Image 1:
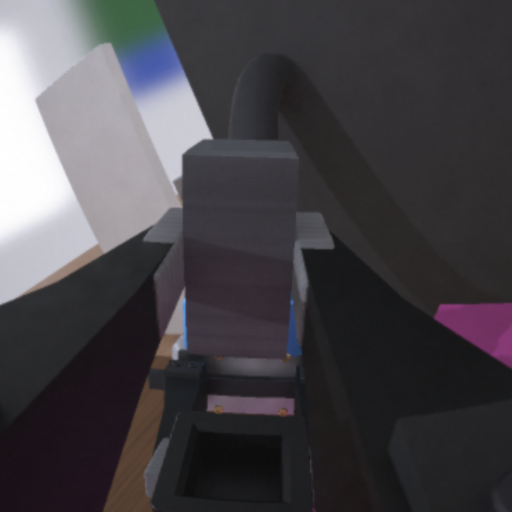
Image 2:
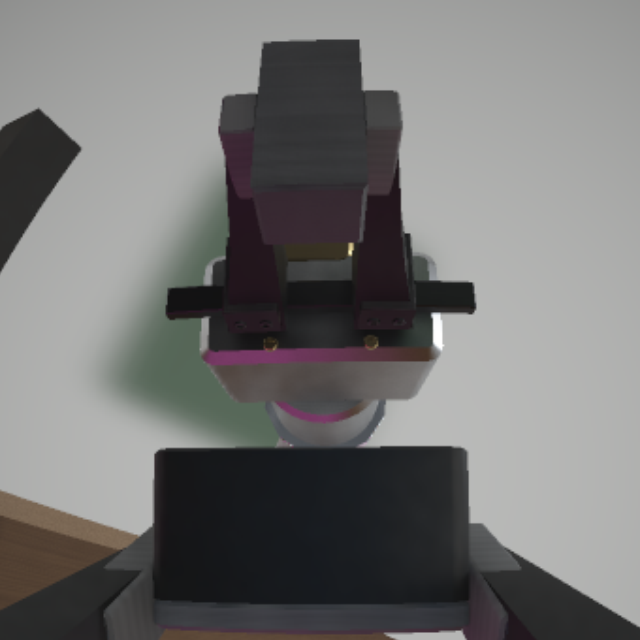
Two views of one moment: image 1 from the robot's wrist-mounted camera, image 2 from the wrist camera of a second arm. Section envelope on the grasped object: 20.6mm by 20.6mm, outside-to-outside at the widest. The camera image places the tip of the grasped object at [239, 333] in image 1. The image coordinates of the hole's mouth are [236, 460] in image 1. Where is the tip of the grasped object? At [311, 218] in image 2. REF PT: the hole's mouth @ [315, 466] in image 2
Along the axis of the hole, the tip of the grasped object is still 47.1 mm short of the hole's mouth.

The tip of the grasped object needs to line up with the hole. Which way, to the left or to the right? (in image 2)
Right
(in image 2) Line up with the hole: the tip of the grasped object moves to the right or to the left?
Right
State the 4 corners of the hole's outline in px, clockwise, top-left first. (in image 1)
[197, 426], [282, 431], [283, 497], [182, 490]
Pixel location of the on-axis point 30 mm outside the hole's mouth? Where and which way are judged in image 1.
[235, 388]
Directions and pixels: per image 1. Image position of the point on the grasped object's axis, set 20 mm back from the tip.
[241, 255]
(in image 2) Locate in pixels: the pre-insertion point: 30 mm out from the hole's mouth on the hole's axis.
[316, 299]
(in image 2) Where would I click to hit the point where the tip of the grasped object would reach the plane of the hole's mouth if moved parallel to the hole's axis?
[308, 466]
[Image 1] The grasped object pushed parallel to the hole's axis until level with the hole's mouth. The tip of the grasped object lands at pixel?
[240, 460]
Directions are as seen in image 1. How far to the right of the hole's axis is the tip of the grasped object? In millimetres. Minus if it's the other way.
1.2
